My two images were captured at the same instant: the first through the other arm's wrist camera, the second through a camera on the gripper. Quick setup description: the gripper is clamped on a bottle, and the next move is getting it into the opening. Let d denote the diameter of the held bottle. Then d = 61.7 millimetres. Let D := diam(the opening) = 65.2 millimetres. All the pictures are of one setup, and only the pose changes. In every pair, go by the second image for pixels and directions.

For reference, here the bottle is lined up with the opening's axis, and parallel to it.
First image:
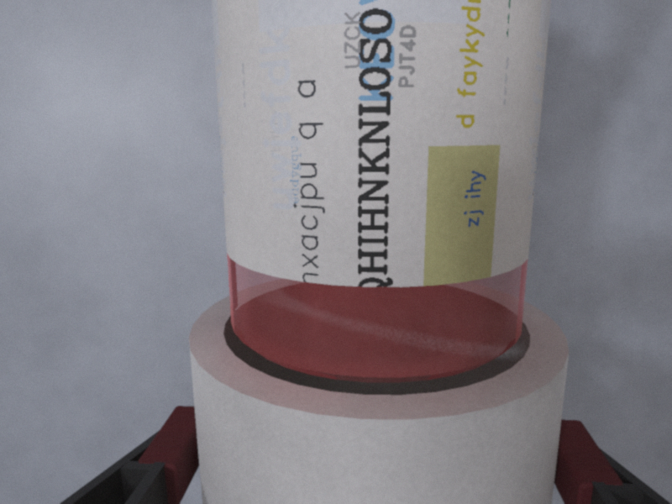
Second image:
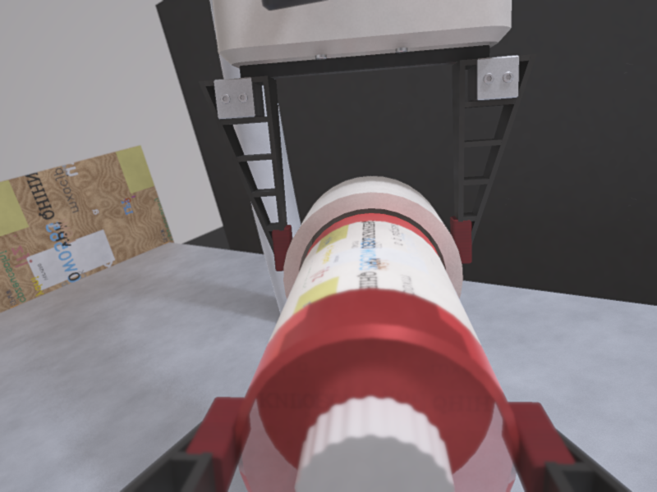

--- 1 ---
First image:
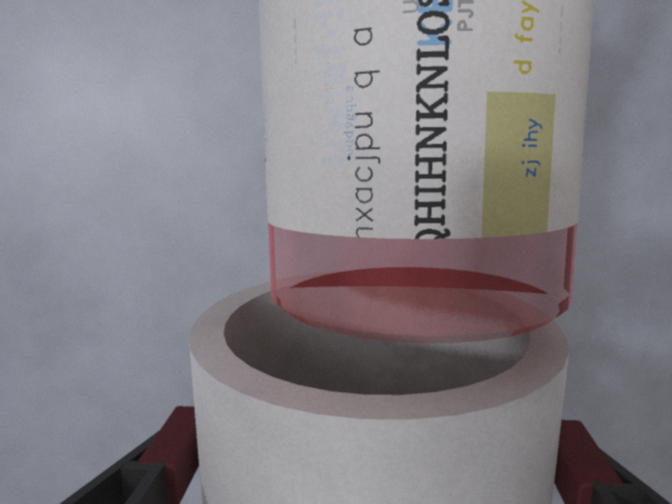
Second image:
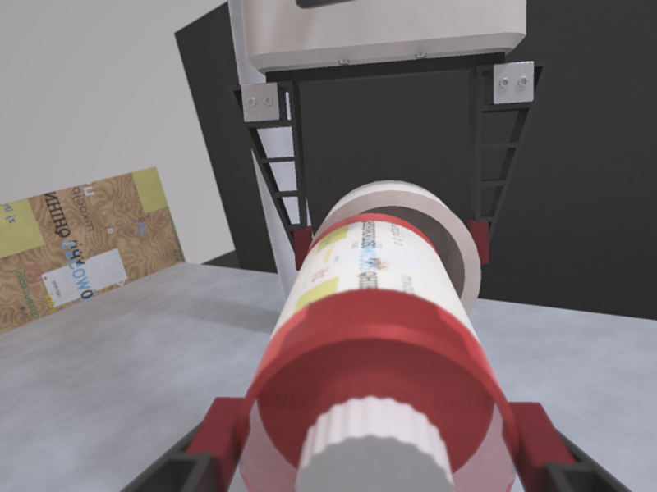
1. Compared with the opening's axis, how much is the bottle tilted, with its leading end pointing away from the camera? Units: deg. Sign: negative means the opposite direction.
-3
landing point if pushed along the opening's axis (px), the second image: (371, 277)
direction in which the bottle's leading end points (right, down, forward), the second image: [0.08, -0.27, 0.96]
